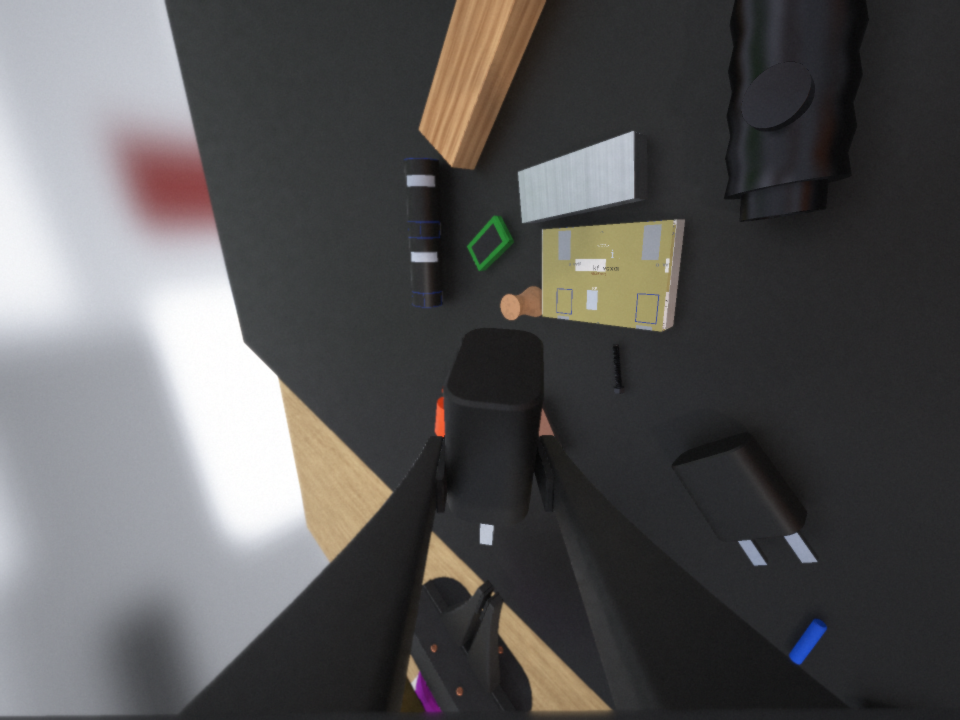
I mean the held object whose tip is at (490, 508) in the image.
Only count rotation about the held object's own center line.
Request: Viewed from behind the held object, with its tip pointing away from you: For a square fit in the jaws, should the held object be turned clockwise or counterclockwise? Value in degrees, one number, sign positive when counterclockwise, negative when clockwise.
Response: 8
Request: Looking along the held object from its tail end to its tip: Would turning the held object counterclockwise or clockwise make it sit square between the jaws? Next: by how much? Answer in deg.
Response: Counterclockwise, 8°
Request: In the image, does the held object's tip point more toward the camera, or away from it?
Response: Away
